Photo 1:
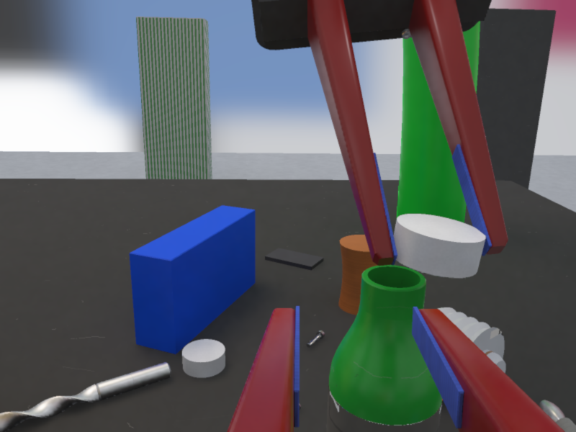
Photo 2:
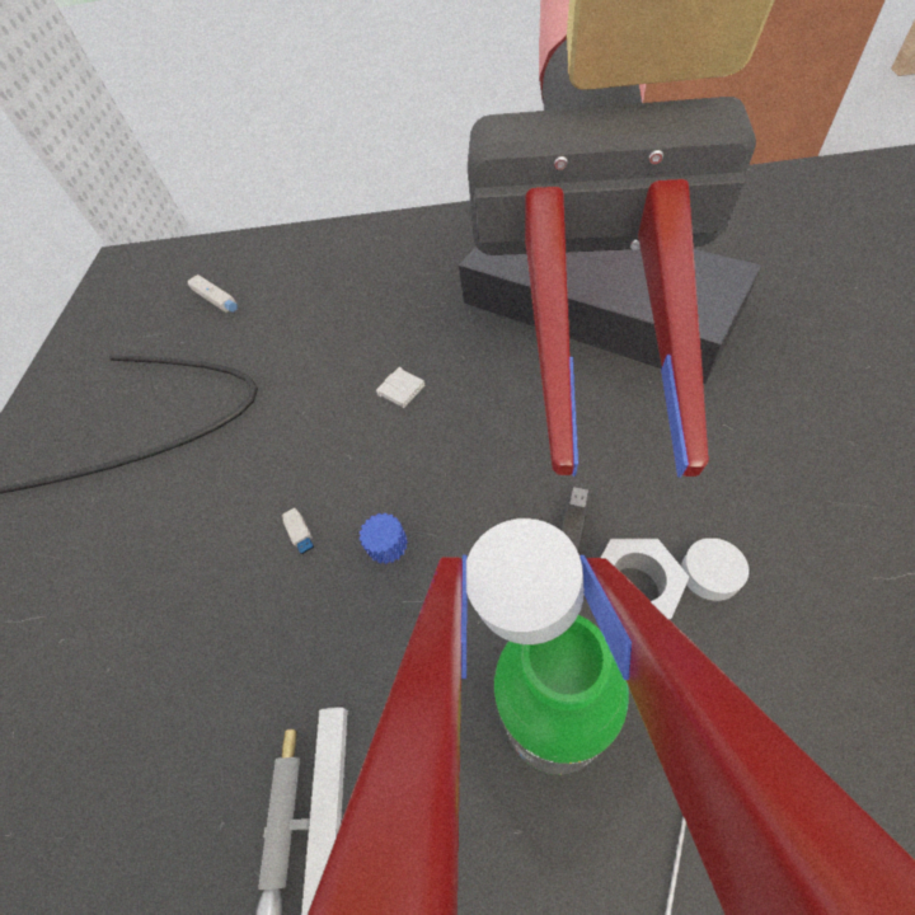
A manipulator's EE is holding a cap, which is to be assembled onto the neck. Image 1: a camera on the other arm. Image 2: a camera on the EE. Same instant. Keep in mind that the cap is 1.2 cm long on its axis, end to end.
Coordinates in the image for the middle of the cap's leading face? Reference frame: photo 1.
(432,260)
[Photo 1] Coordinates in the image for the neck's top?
(393,276)
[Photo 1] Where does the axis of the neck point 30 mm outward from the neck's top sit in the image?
(400,195)
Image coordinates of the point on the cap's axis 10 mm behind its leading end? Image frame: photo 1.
(439,231)
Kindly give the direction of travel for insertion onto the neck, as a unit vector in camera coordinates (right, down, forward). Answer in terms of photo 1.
[-0.02, 0.96, 0.28]
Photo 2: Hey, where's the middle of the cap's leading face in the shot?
(528,588)
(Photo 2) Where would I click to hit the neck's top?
(565,655)
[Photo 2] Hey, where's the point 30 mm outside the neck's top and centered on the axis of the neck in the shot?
(572,621)
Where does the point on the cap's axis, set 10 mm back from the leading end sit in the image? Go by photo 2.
(522,574)
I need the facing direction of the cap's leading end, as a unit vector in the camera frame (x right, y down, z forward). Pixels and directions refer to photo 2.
[0.24, 0.54, 0.81]
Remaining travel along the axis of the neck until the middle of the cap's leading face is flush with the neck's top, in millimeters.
11.8 mm
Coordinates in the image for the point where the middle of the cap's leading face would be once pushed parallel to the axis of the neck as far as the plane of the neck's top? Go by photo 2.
(528,603)
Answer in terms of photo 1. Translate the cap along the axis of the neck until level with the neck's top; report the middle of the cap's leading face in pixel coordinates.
(429,293)
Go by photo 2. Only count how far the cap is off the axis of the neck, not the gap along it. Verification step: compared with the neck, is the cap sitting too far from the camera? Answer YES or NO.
YES
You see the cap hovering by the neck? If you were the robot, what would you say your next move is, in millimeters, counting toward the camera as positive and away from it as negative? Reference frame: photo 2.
+12.6 mm
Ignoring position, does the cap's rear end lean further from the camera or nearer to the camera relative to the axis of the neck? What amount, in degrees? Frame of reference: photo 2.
1° nearer
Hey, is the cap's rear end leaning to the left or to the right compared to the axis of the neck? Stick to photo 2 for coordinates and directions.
left
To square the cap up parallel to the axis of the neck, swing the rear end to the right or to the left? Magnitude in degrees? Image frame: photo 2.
6° right
